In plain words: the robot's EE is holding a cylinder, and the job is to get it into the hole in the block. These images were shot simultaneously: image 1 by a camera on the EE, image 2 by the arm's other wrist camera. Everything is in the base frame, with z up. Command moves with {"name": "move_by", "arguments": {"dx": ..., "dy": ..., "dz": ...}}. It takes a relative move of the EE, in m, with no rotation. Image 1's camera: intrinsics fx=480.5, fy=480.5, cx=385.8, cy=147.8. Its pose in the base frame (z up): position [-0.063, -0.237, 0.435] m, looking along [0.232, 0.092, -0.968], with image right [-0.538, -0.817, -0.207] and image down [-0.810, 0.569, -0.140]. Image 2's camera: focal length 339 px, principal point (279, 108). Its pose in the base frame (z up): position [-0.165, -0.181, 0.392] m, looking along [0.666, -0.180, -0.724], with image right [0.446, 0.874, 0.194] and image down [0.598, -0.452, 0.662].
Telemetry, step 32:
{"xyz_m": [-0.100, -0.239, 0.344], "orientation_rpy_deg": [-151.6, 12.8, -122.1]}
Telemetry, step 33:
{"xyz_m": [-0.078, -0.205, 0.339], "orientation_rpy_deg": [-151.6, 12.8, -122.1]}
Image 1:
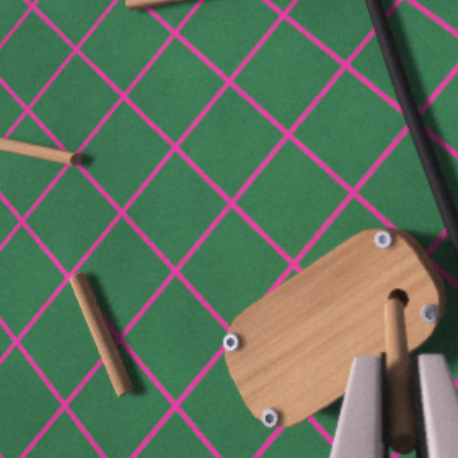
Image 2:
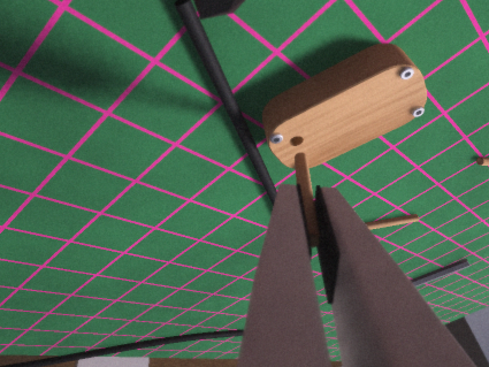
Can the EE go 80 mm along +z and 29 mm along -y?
{"name": "move_by", "arguments": {"dx": 0.000, "dy": -0.029, "dz": 0.080}}

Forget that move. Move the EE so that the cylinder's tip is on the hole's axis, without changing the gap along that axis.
{"name": "move_by", "arguments": {"dx": 0.001, "dy": 0.000, "dz": 0.000}}
